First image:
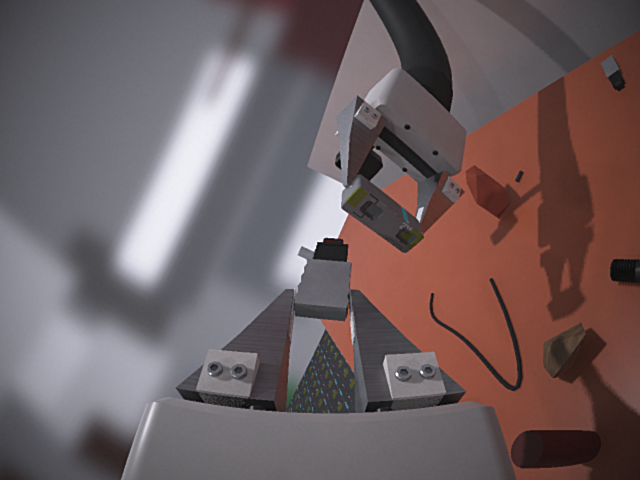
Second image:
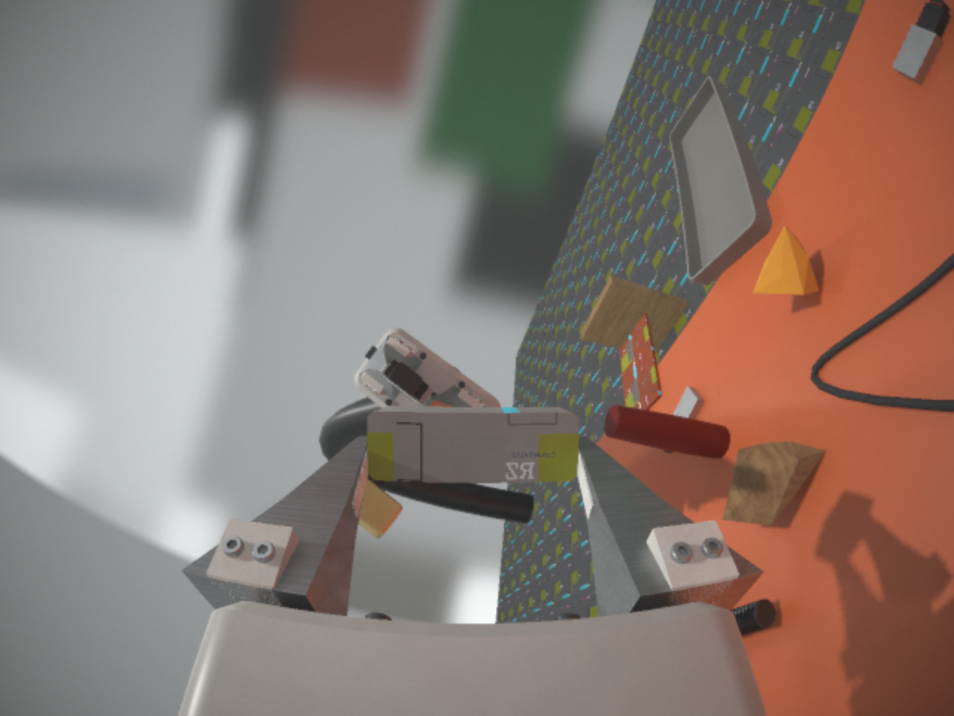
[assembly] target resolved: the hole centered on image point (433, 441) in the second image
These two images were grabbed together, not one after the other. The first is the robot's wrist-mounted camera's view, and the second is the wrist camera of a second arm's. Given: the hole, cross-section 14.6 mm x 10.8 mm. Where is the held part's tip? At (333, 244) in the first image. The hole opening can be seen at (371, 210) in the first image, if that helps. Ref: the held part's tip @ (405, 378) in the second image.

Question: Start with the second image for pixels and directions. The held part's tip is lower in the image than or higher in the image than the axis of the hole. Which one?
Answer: higher
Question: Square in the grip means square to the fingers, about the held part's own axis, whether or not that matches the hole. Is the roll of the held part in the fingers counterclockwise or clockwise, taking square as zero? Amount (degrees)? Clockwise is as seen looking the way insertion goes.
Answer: 1° clockwise
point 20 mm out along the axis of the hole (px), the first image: (373, 227)
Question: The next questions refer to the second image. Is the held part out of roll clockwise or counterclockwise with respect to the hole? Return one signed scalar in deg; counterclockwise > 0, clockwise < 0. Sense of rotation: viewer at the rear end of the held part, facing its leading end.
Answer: 36
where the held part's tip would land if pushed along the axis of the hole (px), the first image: (335, 220)
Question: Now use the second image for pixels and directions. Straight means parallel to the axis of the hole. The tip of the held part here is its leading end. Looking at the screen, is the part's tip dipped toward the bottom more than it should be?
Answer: No
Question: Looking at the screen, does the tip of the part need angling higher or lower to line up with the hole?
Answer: Lower
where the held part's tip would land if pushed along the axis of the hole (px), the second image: (393, 379)
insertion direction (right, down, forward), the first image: [0.09, -0.60, 0.80]
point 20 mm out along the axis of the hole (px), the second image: (438, 433)
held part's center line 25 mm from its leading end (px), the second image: (407, 382)
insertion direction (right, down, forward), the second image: [0.01, -0.03, -1.00]
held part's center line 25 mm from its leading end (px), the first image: (329, 265)
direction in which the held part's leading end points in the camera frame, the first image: [0.13, -0.46, 0.88]
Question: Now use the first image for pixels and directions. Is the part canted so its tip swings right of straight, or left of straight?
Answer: Right
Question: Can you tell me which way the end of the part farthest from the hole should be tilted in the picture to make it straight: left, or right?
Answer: Right
